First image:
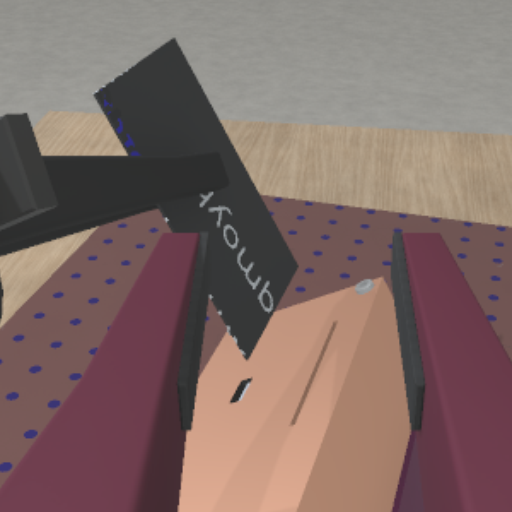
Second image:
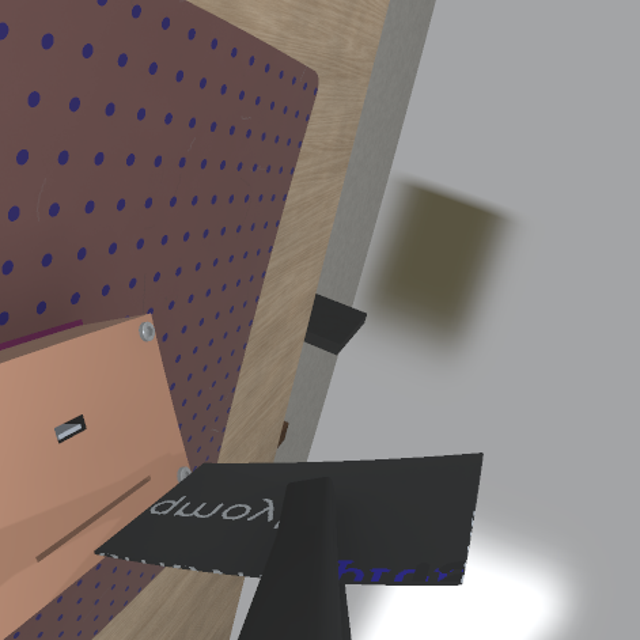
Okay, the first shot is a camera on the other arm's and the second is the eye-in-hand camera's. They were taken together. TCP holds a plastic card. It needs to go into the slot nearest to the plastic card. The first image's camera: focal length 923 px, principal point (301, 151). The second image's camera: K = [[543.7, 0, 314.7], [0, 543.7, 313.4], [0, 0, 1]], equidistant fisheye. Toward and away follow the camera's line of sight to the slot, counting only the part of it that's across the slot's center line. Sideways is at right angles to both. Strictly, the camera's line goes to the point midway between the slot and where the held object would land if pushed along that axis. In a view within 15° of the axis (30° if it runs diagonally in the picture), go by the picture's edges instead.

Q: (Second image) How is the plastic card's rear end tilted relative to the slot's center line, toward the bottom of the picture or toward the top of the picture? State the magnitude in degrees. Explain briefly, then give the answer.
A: Tip at (154, 503)
50 mm back along its center line: (321, 510)
If it were straight, that would be at (321, 510)
The difference has a component of 0.0 px toward the top of the picture
At about 4.16 px/mm, that's 0.0 / 4.16 = 0.0 mm
Its rear end leans asin(0.0 / 50) = 0° that way
Answer: 0 degrees

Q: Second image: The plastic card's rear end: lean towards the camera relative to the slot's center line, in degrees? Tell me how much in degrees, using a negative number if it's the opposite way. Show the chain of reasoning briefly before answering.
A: If it were straight, the plastic card would be seen about 51° from end-on
It's seen about 51° from end-on
Its rear end leans 51 - 51 = 0°
Answer: 0

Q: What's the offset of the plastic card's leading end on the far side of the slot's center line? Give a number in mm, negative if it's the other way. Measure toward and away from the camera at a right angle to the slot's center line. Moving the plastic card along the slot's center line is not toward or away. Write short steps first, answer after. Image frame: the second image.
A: The second image: tip at (154, 503), slot at (99, 514)
The first image: tip at (274, 309), slot at (316, 368)
Let g be the gap along the axis, d the offset away from the second image's camera, and s the offset downward in the second image
s ≈ -5.0 mm
In the second image it looks 15.4 mm out along the axis: 0.71 g + 0.71 d + 0.01 s = 15.4
In the first image it looks -2.3 mm across the axis (right is positive): 0.88 d + 0.48 s = -2.3
Solving: g = 21.6 mm, d = 0.1 mm
Answer: +0.1

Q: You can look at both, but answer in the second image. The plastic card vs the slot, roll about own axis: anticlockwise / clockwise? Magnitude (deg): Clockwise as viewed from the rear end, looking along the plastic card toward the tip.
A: 0 degrees
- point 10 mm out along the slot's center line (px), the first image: (301, 342)
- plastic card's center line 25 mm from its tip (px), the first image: (236, 241)
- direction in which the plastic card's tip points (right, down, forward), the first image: [0.45, 0.86, 0.23]
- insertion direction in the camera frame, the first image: [0.45, 0.86, 0.23]
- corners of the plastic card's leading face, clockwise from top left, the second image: (96, 548), (200, 464), (201, 467), (97, 551)
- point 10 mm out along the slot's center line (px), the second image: (123, 517)
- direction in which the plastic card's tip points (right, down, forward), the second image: [-0.92, 0.13, 0.37]
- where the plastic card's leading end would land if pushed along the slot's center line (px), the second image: (100, 498)
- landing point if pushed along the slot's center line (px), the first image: (306, 367)
